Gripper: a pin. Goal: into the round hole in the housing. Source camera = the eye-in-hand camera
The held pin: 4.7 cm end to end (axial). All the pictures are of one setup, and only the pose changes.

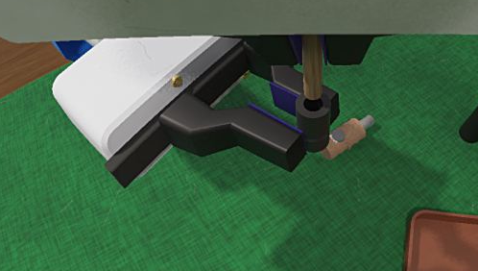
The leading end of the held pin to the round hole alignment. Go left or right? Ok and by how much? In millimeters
0.0 mm
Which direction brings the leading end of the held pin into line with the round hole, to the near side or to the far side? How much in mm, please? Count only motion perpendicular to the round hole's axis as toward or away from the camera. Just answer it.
2.4 mm to the near side
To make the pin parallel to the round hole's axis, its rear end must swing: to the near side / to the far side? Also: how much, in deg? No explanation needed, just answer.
6 degrees to the far side

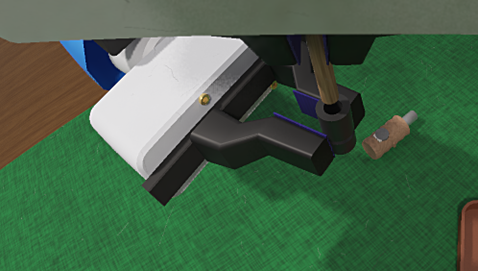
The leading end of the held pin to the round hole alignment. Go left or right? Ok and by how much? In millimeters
0.1 mm right
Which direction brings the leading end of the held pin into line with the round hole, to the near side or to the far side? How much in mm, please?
0.1 mm to the near side
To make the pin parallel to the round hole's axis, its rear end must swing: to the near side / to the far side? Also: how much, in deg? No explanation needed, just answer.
1 degree to the far side

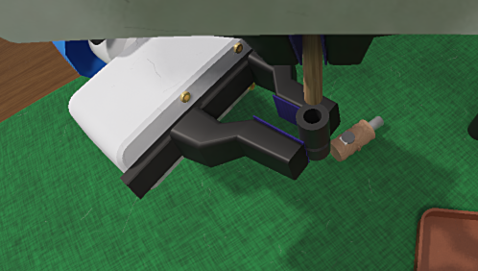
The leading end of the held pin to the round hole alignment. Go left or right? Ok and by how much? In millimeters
0.9 mm left
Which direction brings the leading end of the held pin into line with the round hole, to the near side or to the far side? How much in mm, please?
1.5 mm to the far side

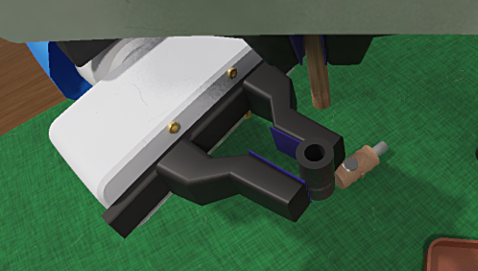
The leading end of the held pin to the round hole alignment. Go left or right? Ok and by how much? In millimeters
3.6 mm left
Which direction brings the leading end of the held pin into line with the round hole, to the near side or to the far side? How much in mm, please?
15.3 mm to the near side
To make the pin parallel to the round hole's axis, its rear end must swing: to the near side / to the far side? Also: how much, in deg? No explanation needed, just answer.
2 degrees to the near side

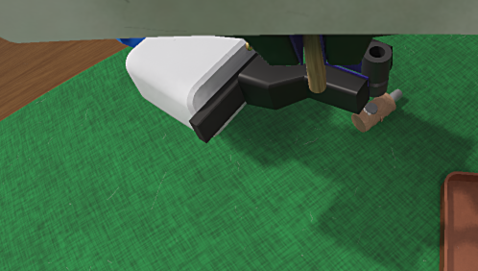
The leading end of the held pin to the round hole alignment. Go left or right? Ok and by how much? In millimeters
21.6 mm right
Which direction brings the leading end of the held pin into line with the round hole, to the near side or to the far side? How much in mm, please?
27.3 mm to the far side
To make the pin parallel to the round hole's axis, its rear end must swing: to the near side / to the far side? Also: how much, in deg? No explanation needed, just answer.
12 degrees to the far side

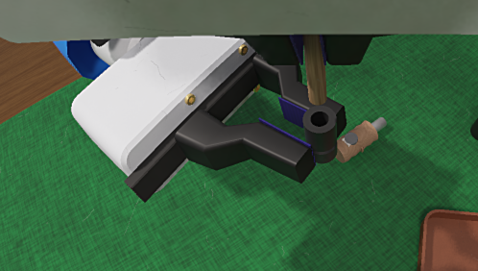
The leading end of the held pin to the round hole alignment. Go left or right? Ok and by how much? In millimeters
0.0 mm
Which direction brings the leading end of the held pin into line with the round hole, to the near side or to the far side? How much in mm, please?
0.0 mm
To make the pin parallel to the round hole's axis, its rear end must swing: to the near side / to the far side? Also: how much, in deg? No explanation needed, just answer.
0 degrees

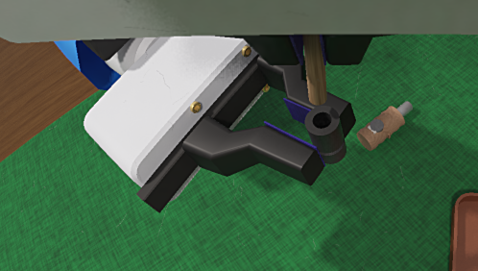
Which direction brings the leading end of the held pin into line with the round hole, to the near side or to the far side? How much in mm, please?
3.6 mm to the near side
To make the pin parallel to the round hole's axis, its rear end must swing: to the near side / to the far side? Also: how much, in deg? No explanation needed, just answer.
1 degree to the near side

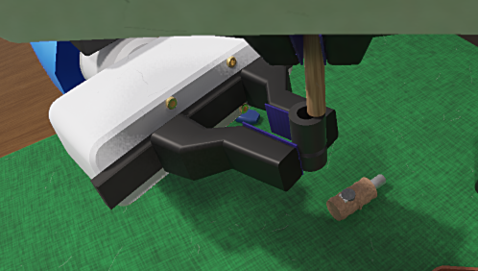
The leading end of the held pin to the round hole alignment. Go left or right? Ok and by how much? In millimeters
3.1 mm left
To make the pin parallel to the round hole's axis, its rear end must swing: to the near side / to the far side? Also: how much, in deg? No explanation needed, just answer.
0 degrees
